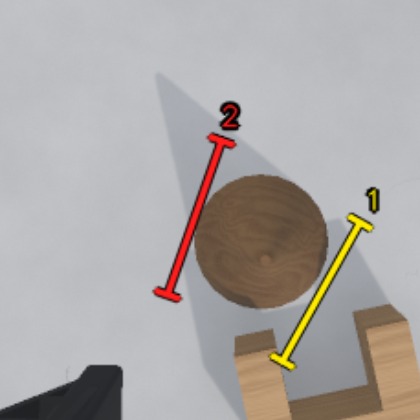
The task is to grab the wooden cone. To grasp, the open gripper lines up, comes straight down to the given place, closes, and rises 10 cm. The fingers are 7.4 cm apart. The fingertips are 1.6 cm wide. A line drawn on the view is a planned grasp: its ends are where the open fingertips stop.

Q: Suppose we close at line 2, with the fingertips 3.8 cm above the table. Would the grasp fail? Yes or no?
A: Yes
